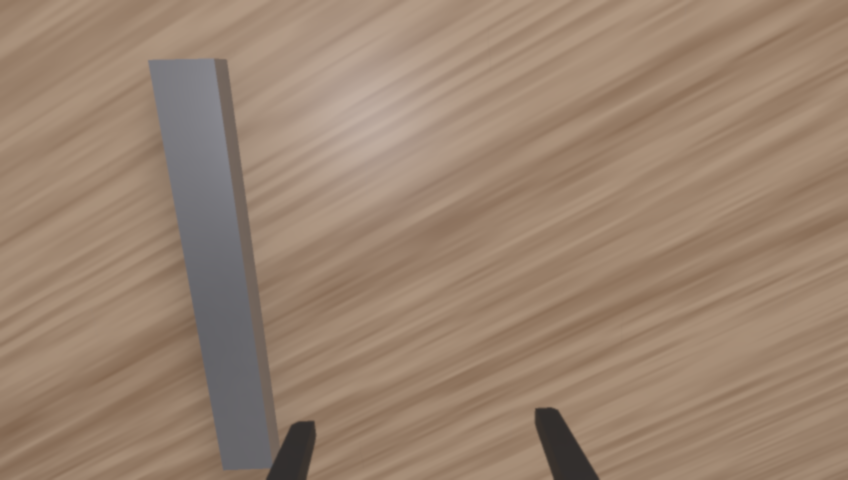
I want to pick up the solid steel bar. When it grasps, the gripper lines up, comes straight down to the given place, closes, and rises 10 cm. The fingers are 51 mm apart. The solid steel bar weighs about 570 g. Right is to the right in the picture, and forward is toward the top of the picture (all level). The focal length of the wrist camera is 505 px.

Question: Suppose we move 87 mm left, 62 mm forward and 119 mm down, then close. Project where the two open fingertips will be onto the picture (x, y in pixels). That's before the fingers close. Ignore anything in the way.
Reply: [142, 113] and [267, 107]

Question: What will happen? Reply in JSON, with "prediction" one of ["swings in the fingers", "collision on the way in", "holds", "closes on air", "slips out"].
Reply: {"prediction": "swings in the fingers"}

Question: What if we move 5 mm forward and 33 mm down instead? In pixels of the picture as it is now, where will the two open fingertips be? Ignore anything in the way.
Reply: [334, 336] and [508, 327]
